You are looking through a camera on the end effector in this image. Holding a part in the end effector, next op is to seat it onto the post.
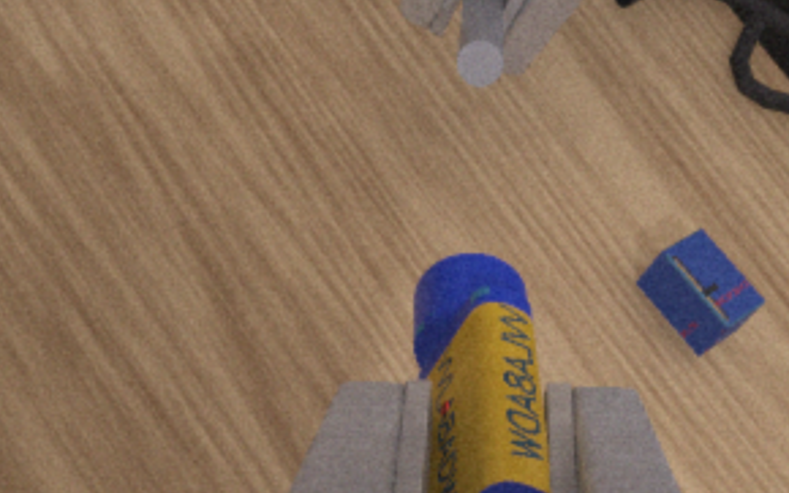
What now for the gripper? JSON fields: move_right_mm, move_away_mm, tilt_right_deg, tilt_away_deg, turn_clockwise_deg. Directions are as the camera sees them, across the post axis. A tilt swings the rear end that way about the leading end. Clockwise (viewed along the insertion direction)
{"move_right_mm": -0.2, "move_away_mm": -1.5, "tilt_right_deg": -4, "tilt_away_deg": -5, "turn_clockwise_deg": 0}
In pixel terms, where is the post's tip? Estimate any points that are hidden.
(480, 63)
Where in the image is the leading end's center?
(470, 298)
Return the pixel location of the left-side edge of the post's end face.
(456, 62)
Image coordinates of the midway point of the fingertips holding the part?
(487, 407)
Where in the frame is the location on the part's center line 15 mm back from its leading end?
(475, 392)
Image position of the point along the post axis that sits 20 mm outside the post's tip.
(477, 117)
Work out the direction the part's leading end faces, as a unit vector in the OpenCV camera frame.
[-0.04, -0.70, 0.71]
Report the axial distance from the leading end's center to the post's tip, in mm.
64.2 mm
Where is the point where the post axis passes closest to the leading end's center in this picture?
(468, 286)
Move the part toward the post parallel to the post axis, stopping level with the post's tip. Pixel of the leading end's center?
(481, 73)
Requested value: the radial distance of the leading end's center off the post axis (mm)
1.5 mm
